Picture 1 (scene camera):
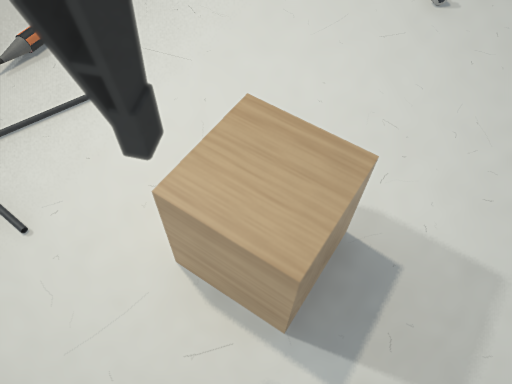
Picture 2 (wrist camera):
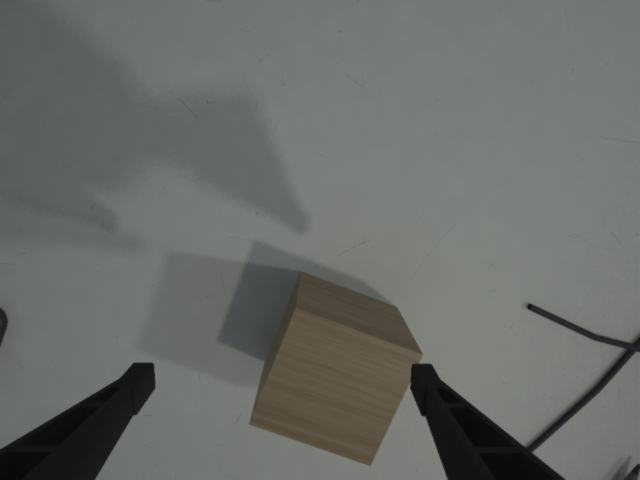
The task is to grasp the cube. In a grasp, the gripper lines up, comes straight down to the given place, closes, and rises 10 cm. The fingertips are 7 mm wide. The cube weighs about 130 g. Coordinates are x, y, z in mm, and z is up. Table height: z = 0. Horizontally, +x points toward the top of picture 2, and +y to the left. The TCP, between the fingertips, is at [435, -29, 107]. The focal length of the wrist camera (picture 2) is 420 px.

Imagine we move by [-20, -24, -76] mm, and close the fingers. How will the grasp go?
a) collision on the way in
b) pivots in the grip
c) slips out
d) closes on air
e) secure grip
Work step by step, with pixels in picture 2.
Open fingertips: [260, 336] and [422, 337]
Their height above the table: 31 mm
Way in: clear.
The fingers overlap it by 30 mm from their tips.
Width at the pads: 67 mm
Once gripped, the pads press on it about 20° from head-on.
Weight: about 130 g
Center of mass: [332, 358], 13 mm horizontally from the middle of where it's gripped
The pads can hold that.
Answer: e

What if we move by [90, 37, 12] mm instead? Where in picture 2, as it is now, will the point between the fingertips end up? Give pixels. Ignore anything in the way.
[128, 75]

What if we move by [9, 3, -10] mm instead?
[276, 336]

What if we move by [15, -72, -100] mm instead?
[426, 258]

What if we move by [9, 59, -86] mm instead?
[182, 276]

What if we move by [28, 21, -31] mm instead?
[232, 267]

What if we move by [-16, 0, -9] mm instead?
[285, 403]

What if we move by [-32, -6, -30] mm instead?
[305, 411]

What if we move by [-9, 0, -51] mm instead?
[292, 337]
